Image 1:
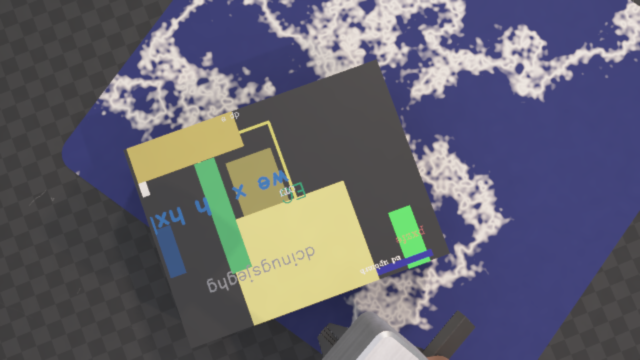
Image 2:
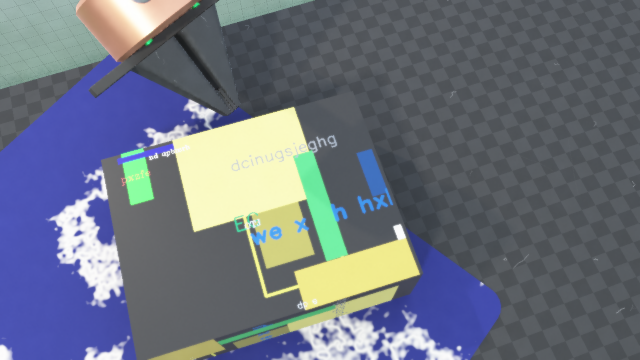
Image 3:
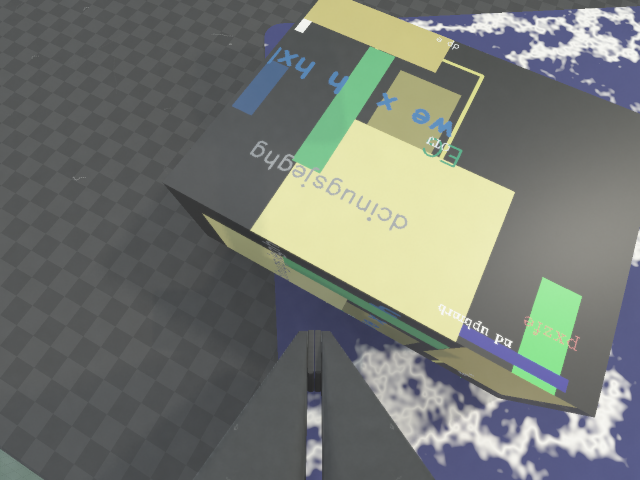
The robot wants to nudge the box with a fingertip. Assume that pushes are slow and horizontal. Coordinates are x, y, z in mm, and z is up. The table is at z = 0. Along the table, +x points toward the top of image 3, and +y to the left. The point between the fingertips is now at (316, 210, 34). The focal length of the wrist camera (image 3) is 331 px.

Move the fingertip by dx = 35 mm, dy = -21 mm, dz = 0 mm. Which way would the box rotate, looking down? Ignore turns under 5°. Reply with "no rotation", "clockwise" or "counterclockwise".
no rotation

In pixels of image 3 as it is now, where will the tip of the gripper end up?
(370, 243)

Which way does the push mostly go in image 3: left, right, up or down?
up
